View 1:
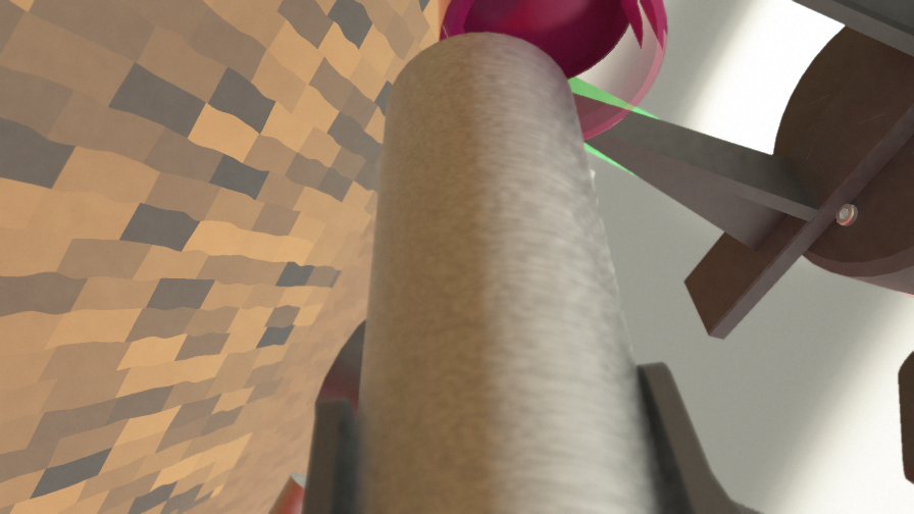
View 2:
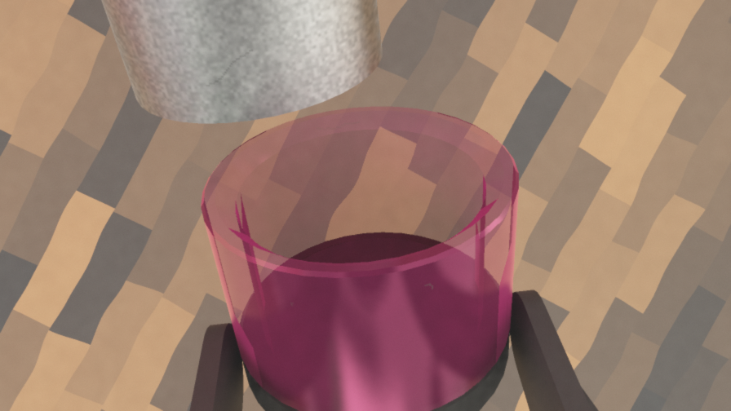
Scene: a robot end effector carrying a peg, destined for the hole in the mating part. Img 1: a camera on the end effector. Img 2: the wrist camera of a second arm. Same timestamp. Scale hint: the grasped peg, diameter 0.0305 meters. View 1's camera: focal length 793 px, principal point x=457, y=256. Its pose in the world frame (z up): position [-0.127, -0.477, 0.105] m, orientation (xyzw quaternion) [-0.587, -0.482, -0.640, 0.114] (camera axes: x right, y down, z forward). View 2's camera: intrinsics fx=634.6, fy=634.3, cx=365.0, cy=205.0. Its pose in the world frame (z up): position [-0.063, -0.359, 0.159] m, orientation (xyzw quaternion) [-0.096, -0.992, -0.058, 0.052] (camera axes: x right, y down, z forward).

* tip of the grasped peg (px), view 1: x=480, y=119
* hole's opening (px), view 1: x=552, y=51
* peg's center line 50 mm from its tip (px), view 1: x=496, y=359
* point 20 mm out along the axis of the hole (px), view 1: x=568, y=112
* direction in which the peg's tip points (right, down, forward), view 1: [-0.02, -0.68, 0.73]
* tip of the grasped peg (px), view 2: x=260, y=65
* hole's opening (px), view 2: x=358, y=172
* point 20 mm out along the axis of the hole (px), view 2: x=341, y=9
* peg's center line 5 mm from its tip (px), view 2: x=251, y=26
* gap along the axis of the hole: 11.4 mm
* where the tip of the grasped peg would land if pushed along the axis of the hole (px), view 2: x=275, y=146
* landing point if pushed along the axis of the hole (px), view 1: x=477, y=85
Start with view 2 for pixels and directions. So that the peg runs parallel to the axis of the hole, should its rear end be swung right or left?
right
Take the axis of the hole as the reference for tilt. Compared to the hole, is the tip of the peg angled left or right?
Right.
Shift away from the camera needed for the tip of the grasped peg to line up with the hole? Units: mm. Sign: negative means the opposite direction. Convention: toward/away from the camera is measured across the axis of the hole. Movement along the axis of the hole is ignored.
-9.8
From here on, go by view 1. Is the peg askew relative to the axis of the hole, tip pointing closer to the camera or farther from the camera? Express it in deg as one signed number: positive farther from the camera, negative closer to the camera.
-2
